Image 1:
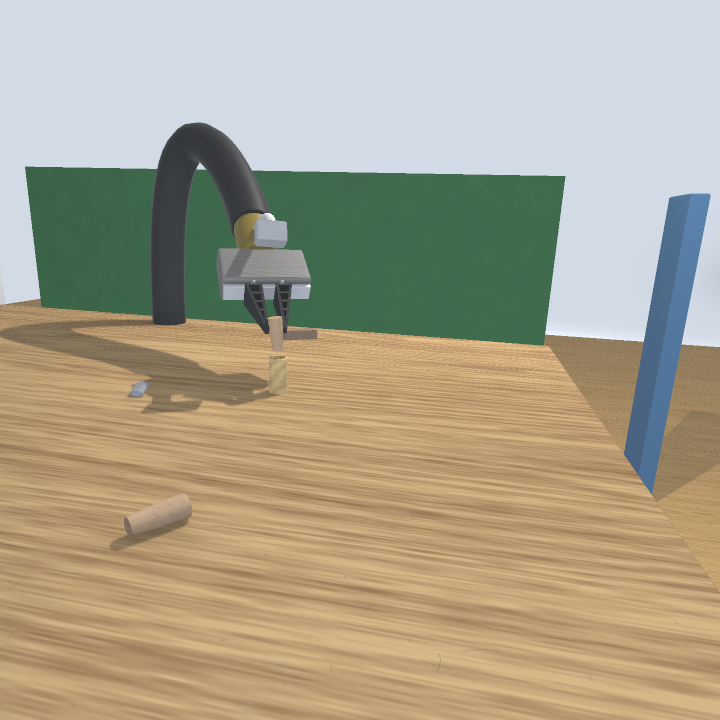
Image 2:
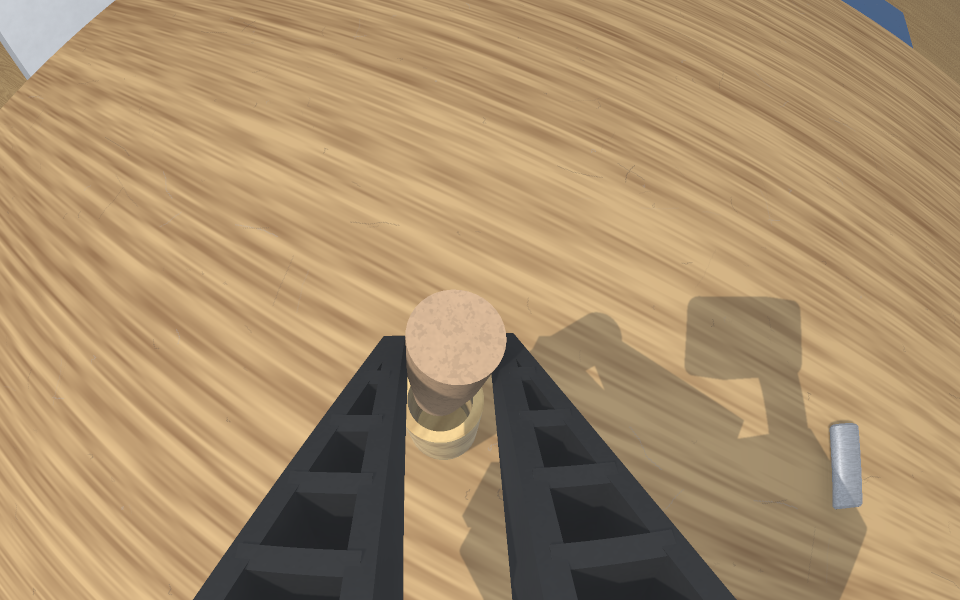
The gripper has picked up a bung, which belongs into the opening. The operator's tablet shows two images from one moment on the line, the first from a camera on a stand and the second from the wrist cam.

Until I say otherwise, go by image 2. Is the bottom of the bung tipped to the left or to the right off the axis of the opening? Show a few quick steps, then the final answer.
Bottom at (439, 390)
30 mm back along its center line: (451, 350)
If it were straight, that would be at (434, 349)
The difference has a component of 17.5 px to the right
At about 5.81 px/mm, that's 17.5 / 5.81 = 3.0 mm
Its back end leans asin(3.0 / 30) = 6° that way, so its bottom points to the left
Answer: Left
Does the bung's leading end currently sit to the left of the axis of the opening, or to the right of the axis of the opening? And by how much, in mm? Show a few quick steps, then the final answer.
Bottom at (439, 390), opening at (440, 399)
Gap along the axis ≈ 8.6 mm
Pushed straight in, it lands at (439, 399)
Its miss has a component of 0.2 px to the left
Scale that way ≈ 4.11 px/mm
Offset = 0.2 / 4.11 = 0.0 mm
Answer: 0.0 mm
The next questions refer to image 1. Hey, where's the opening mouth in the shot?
(278, 357)
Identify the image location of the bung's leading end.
(278, 350)
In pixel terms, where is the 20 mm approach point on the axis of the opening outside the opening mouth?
(278, 340)
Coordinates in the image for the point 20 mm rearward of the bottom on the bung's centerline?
(276, 332)
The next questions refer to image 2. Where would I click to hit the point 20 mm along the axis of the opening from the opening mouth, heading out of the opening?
(437, 377)
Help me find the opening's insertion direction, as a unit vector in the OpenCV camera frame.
[-0.04, 0.41, 0.91]
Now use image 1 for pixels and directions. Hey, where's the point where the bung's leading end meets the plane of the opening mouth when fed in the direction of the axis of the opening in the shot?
(278, 357)
